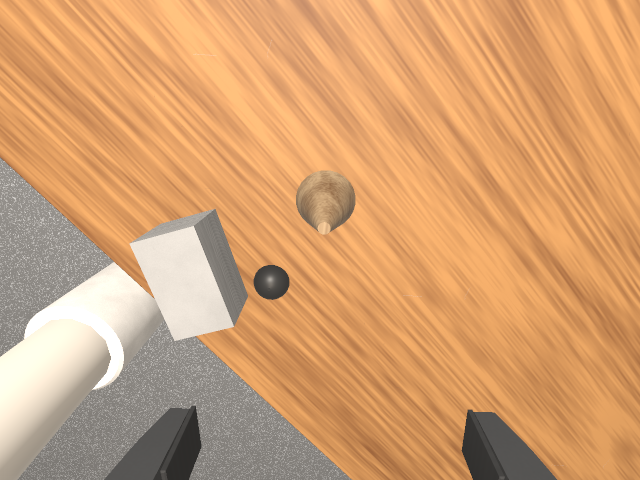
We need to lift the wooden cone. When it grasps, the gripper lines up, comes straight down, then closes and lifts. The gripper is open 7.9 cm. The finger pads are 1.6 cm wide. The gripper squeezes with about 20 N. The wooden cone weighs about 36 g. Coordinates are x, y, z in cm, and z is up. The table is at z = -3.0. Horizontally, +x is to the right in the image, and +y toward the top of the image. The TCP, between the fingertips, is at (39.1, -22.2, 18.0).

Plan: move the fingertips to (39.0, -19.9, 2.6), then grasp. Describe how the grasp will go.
It's held firmly, and lifts cleanly.

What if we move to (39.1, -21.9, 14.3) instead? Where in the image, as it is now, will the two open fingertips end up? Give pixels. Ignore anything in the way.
(229, 344) and (432, 346)

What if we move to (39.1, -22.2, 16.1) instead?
(217, 383) and (445, 385)

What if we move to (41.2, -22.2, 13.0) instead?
(286, 334) and (473, 336)

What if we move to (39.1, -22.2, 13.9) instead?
(232, 346) and (429, 348)

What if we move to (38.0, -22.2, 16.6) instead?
(182, 391) and (417, 394)

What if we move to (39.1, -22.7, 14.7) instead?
(228, 368) and (432, 370)
